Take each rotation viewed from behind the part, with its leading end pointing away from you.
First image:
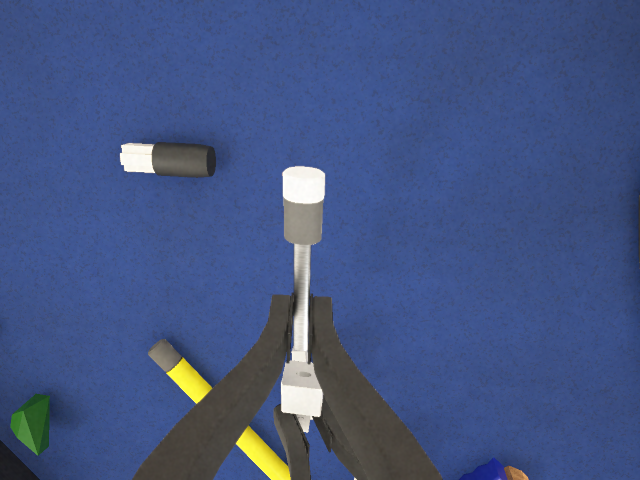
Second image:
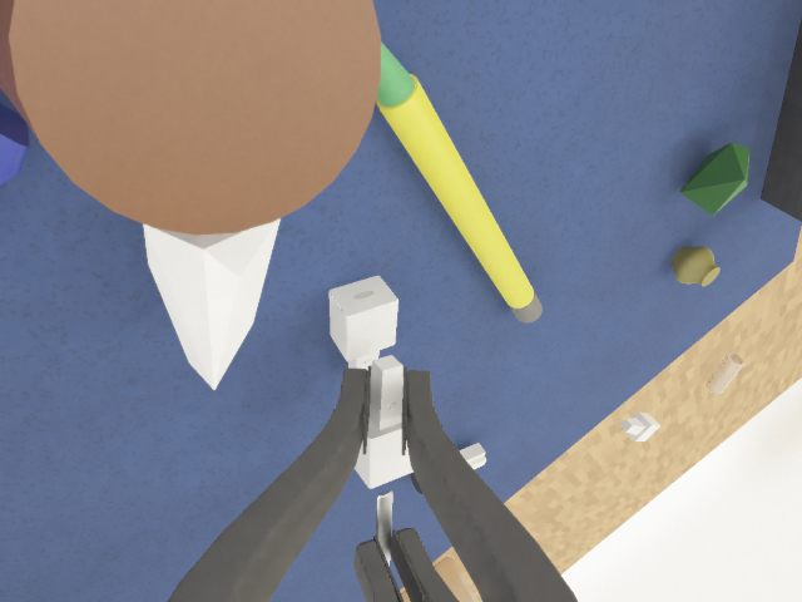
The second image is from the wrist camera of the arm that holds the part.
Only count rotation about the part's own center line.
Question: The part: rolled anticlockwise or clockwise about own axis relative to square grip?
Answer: Anticlockwise
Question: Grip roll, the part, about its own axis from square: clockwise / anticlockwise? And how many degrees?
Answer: 31° anticlockwise
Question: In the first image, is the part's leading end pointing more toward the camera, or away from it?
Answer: Toward
